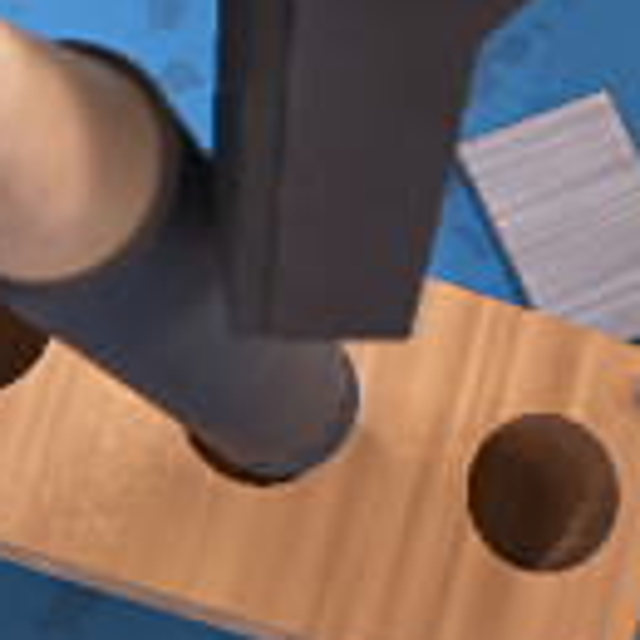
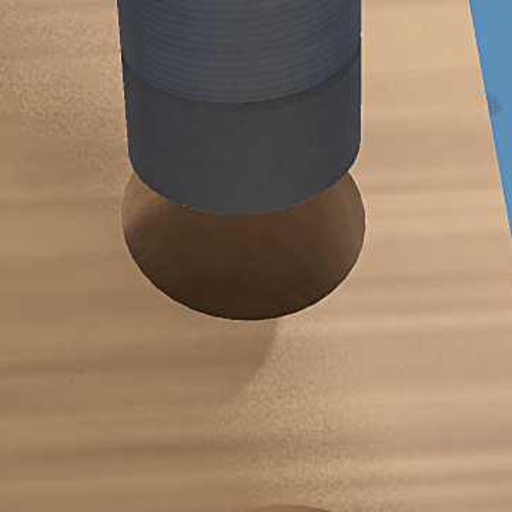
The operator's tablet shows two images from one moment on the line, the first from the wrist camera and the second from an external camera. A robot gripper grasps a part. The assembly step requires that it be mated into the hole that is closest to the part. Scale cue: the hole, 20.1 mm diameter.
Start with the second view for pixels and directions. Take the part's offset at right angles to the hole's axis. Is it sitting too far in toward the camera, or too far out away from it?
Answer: Too far in toward the camera

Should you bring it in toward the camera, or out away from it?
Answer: Out away from it

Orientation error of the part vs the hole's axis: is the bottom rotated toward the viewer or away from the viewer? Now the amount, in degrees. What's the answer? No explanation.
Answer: toward, 16.7°

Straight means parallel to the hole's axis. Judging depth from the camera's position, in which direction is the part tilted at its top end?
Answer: Away from the camera's position

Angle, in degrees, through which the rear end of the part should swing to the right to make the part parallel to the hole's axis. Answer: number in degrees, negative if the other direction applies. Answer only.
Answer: 8.3
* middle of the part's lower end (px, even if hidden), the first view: [282, 399]
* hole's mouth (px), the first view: [262, 404]
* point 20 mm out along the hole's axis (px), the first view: [284, 371]
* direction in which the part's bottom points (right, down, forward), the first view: [0.33, 0.22, 0.92]
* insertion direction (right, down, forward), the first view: [0.01, 0.21, 0.98]
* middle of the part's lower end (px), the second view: [244, 152]
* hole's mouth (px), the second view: [243, 217]
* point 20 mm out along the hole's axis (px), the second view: [266, 65]
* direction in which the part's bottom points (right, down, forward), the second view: [0.10, 0.70, 0.71]
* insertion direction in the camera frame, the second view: [0.01, 0.45, 0.89]
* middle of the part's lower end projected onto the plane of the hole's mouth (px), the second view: [232, 231]
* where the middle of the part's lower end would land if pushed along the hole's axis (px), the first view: [270, 415]

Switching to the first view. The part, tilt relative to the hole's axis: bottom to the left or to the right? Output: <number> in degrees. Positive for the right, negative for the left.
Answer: 18.6

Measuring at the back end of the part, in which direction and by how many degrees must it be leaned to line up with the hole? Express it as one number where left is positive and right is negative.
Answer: -18.6°

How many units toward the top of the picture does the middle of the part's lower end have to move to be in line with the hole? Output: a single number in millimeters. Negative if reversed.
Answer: 1.4

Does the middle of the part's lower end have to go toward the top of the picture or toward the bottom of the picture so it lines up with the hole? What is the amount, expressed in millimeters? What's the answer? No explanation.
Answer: up, 1.4 mm
